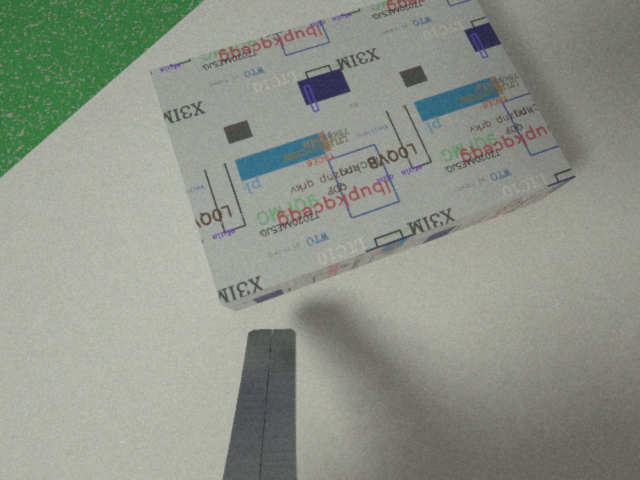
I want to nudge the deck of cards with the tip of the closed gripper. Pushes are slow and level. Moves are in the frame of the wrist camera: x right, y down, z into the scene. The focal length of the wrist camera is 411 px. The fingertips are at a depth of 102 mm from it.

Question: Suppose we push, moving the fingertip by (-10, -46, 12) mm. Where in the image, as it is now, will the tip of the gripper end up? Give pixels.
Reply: (240, 157)

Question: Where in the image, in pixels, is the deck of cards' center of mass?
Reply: (353, 139)

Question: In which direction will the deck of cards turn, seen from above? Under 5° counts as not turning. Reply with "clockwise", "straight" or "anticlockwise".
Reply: clockwise

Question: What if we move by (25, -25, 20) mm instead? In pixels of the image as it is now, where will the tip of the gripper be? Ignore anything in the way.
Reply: (365, 233)

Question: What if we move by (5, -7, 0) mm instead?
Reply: (291, 308)
